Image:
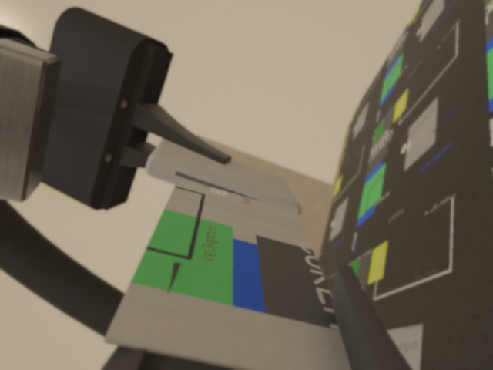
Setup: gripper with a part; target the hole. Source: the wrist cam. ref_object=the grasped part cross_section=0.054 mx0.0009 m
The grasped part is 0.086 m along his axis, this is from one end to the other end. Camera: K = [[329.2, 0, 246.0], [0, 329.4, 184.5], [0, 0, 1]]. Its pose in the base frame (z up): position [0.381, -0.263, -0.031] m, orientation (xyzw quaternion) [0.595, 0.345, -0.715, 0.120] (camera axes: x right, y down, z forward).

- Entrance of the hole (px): [226, 191]
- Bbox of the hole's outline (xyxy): [175, 171, 274, 209]
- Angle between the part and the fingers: 7°
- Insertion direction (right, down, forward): [-0.09, -0.33, 0.94]
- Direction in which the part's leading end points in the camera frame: [-0.04, -0.36, 0.93]
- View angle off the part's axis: 23°
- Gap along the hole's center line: 28.4 mm
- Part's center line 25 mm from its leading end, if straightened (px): [243, 220]
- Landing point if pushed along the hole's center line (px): [235, 176]
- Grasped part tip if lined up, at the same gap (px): [228, 213]
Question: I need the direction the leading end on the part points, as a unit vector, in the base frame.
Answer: [-0.92, -0.34, 0.21]
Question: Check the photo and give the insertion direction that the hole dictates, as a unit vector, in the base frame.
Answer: [-0.89, -0.38, 0.25]
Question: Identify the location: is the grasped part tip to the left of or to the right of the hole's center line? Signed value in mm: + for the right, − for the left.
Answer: 5.5
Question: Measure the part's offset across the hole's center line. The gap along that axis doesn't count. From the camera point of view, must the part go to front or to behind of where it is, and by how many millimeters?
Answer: To behind, 7.6 mm
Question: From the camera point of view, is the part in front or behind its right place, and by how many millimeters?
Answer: In front, 7.6 mm
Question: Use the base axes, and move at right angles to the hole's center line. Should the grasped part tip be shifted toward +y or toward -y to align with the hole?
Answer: -y
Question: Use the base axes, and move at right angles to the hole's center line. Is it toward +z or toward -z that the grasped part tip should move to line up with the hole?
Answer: +z
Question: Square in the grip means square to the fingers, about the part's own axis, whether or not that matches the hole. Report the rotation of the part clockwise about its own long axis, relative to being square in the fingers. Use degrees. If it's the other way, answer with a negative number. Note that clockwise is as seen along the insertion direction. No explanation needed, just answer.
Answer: 18
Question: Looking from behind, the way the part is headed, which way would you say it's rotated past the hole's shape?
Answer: Counterclockwise.
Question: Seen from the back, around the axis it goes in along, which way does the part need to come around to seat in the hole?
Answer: Clockwise
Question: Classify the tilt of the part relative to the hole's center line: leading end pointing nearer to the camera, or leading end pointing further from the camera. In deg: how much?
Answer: 1° nearer
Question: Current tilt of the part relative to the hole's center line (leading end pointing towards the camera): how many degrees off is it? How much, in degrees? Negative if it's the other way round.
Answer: 1
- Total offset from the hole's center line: 9.4 mm
